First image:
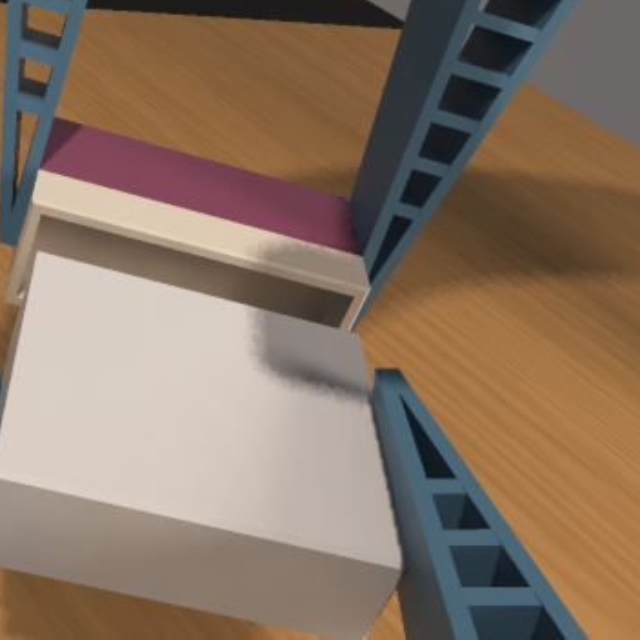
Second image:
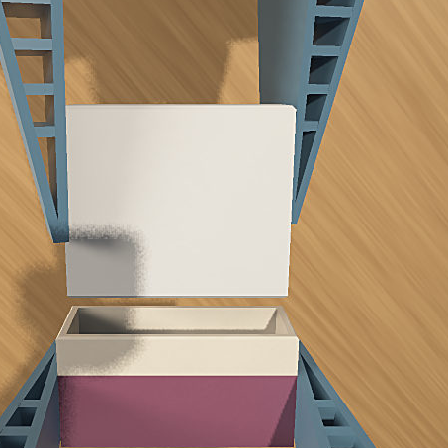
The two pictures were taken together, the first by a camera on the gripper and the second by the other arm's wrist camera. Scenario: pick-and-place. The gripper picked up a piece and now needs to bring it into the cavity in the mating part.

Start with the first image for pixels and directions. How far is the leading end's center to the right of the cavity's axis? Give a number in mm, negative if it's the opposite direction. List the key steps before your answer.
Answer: Leading end at (185, 329), cavity at (185, 297)
Gap along the axis ≈ 7.3 mm
Pushed straight in, it lands at (185, 295)
Its miss has a component of 0.5 px to the right
Scale that way ≈ 7.36 px/mm
Offset = 0.5 / 7.36 = 0.1 mm
Final answer: 0.1

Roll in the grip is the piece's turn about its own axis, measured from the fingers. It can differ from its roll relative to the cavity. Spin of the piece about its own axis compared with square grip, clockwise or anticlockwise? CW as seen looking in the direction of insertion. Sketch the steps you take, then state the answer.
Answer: Across its leading end, its midline runs from (30, 290) to (335, 367)
Square in the fingers, that would run from (26, 330) to (346, 328)
So it's rolled about 18° clockwise
Final answer: clockwise

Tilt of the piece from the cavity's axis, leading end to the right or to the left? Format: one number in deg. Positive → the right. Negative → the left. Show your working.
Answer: Leading end at (185, 329)
30 mm back along its center line: (187, 510)
If it were straight, that would be at (187, 510)
The difference has a component of 0.0 px to the left
At about 9.53 px/mm, that's 0.0 / 9.53 = 0.0 mm
Its rear end leans asin(0.0 / 30) = 0° that way
Final answer: 0

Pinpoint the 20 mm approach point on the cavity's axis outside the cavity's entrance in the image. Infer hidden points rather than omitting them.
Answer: (186, 398)

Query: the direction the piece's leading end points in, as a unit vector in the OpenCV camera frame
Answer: [0.00, -0.48, 0.88]

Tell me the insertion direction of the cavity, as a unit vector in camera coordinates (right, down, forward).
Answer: [0.00, -0.48, 0.88]

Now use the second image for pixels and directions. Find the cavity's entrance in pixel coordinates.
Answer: (177, 320)

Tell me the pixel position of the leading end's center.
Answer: (177, 287)

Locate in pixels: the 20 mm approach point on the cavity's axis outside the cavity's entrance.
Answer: (177, 227)

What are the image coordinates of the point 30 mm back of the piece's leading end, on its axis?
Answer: (177, 140)

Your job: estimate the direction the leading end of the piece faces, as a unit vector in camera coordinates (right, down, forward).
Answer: [0.00, 0.98, 0.22]

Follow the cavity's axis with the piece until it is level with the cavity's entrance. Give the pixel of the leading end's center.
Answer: (177, 320)
